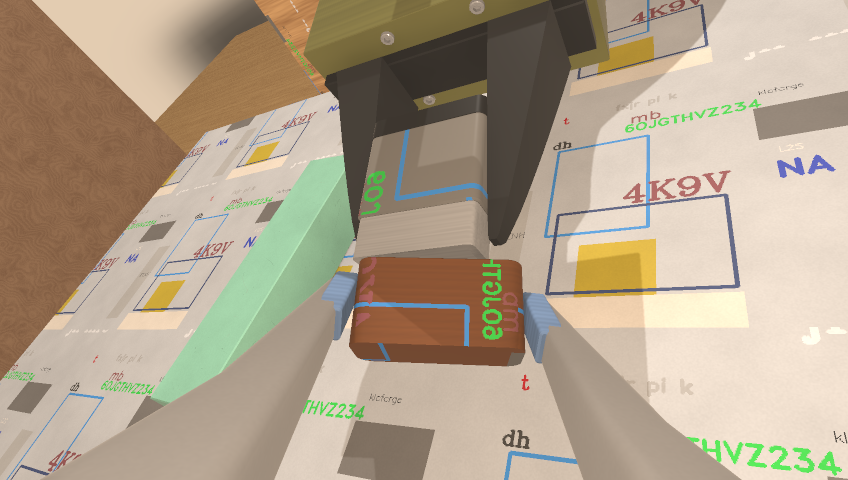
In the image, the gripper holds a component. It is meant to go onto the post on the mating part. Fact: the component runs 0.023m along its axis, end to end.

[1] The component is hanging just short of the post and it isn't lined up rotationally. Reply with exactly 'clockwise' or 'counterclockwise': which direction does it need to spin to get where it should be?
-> counterclockwise

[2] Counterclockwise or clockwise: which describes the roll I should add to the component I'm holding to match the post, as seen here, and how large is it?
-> Counterclockwise, 23°.

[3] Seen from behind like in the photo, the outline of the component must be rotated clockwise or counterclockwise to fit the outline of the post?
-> counterclockwise

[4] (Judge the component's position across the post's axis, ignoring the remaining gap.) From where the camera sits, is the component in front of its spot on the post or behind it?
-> in front

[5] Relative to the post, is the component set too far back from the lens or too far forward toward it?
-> Too far forward toward the lens, 3.2 mm.

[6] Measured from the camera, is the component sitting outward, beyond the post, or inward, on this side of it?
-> Inward

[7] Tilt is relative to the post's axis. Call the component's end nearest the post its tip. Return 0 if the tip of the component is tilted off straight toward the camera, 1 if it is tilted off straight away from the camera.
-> 1

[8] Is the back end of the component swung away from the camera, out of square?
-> No

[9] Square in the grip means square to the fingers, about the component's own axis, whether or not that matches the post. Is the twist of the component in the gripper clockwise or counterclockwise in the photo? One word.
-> counterclockwise

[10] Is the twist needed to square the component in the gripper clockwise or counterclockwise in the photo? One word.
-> clockwise

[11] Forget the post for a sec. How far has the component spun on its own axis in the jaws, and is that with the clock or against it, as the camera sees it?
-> 7 degrees against the clock

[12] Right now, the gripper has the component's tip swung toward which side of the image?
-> Left

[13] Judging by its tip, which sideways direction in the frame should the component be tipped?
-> Right

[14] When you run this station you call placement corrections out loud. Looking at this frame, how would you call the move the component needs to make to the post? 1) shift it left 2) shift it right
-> 1

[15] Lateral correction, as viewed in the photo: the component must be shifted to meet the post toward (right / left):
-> Left
